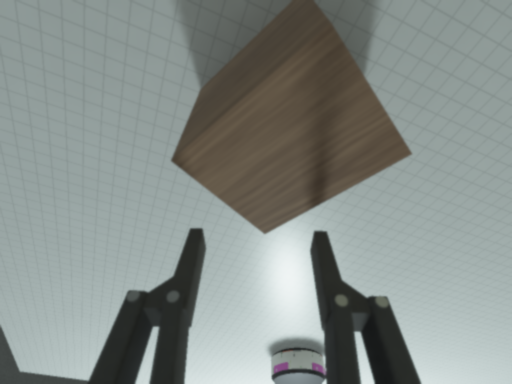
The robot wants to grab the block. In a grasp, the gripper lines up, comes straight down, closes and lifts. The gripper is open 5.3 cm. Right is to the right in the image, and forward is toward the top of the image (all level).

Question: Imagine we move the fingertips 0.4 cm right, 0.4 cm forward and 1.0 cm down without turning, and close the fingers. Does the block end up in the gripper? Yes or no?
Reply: No
